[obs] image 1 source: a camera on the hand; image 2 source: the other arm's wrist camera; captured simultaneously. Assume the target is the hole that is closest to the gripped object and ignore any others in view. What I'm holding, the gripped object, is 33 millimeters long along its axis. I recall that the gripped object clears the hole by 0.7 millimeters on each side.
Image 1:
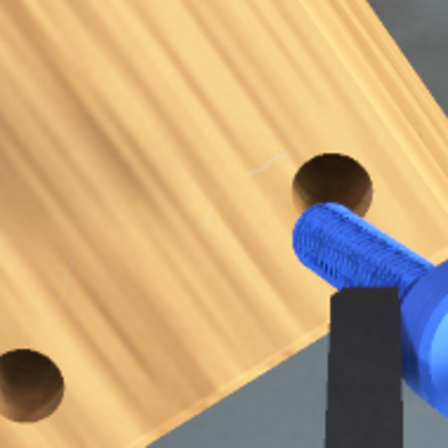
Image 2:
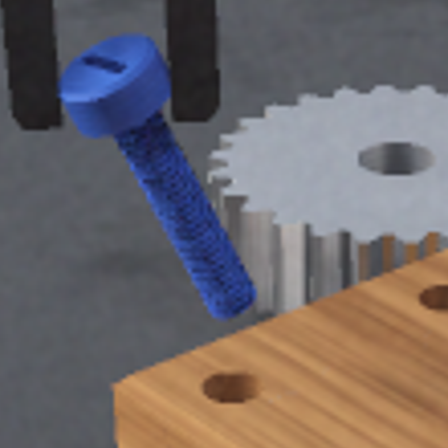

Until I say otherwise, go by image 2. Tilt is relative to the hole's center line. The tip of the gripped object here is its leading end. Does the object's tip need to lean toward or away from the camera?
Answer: It needs to lean toward the camera.
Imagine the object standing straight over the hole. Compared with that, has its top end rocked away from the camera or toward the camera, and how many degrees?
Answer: Toward the camera, 6 degrees.
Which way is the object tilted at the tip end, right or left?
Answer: Right
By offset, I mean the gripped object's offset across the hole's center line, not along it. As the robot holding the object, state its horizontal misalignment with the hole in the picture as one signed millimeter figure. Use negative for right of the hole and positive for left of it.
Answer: -0.6 mm
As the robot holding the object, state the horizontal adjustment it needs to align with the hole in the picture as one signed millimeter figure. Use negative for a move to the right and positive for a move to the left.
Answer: +0.6 mm
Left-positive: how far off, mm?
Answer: -0.6 mm
